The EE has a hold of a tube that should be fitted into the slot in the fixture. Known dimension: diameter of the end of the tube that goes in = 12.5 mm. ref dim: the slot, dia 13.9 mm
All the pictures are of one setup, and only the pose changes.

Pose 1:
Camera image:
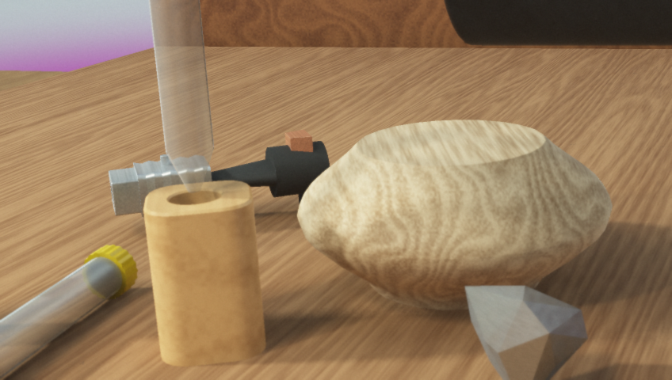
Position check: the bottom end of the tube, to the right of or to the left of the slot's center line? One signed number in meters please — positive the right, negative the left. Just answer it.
0.0000
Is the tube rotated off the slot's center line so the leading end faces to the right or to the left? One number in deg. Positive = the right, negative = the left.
0
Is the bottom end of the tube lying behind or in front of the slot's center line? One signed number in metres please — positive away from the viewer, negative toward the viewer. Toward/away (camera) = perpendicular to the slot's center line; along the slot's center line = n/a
0.0000
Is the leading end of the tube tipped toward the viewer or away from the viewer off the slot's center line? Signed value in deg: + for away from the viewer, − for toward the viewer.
0

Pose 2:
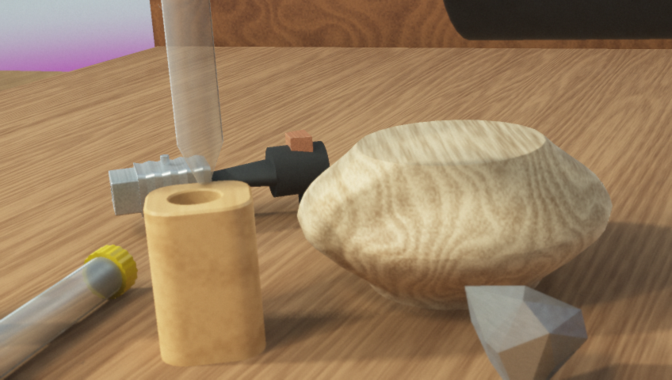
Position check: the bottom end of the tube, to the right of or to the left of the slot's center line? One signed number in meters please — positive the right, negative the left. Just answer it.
0.0029
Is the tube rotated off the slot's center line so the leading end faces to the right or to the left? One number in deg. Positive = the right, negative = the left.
0
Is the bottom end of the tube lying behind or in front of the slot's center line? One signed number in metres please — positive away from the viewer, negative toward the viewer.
0.0110
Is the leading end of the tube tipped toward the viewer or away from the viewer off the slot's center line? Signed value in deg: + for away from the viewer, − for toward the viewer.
0

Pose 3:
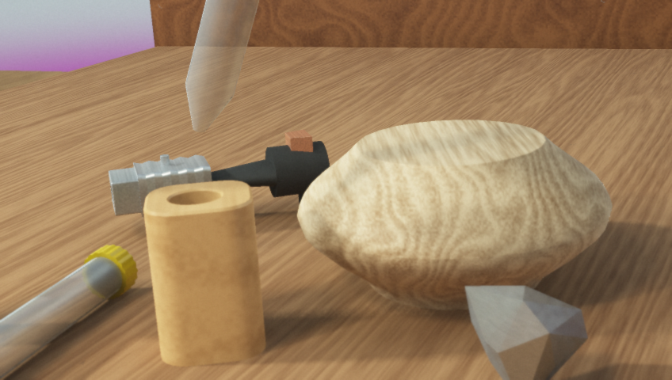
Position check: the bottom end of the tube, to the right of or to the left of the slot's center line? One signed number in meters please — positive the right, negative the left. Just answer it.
0.0028
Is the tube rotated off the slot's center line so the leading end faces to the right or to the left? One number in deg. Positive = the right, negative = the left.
-19
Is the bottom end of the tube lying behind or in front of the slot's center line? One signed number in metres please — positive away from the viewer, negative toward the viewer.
-0.0016
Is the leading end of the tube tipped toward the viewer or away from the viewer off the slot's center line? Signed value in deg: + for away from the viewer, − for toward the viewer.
8

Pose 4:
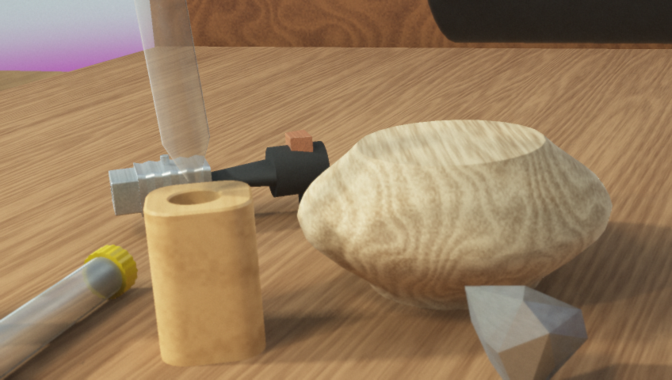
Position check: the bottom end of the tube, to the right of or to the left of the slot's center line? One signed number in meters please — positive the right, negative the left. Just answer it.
0.0001
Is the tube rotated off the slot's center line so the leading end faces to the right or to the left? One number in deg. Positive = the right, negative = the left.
4
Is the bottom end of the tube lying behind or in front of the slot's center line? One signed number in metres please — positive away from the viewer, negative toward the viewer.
0.0017
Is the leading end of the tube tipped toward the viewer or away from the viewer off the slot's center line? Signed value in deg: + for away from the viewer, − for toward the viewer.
6

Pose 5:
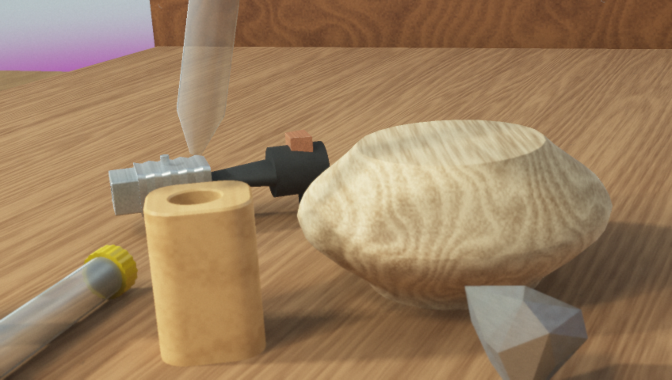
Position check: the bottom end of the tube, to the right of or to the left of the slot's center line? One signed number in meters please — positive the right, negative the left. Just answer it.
0.0014
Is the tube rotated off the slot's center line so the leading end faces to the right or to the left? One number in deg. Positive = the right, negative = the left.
-12
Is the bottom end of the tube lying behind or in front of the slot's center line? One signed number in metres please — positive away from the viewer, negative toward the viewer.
0.0023
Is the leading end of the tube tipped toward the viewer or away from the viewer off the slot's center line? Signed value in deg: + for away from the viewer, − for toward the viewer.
3

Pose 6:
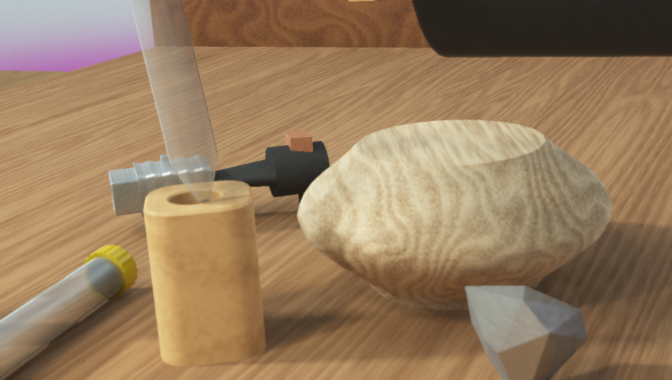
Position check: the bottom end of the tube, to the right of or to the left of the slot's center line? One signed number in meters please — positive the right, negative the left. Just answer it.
0.0023
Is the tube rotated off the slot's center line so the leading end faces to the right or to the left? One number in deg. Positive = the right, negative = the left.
7
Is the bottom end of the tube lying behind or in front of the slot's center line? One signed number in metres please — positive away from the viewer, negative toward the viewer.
-0.0066
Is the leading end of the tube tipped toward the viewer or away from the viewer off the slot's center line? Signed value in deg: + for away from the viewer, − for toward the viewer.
-5

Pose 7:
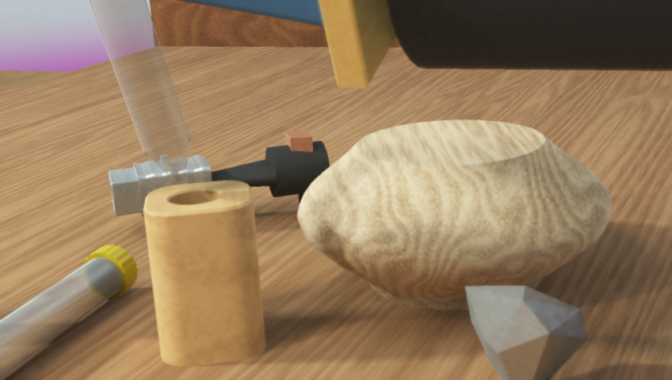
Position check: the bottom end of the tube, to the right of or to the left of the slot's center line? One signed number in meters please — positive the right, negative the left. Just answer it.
-0.0036
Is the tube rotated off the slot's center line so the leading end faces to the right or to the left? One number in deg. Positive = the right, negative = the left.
11
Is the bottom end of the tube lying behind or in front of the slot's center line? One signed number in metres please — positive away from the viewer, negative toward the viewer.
0.0022
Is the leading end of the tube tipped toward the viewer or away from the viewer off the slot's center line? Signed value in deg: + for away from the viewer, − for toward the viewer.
18
